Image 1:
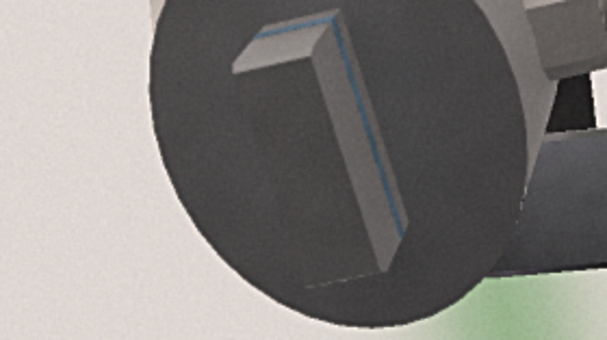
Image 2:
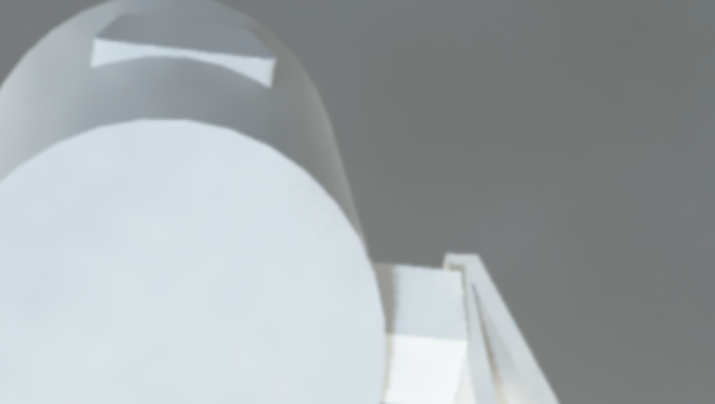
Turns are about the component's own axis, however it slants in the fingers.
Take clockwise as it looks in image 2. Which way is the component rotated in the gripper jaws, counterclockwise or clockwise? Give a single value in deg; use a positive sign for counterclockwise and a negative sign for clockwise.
-6
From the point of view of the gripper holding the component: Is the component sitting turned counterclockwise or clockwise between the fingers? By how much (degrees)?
6° clockwise
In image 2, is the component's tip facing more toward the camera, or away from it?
Away
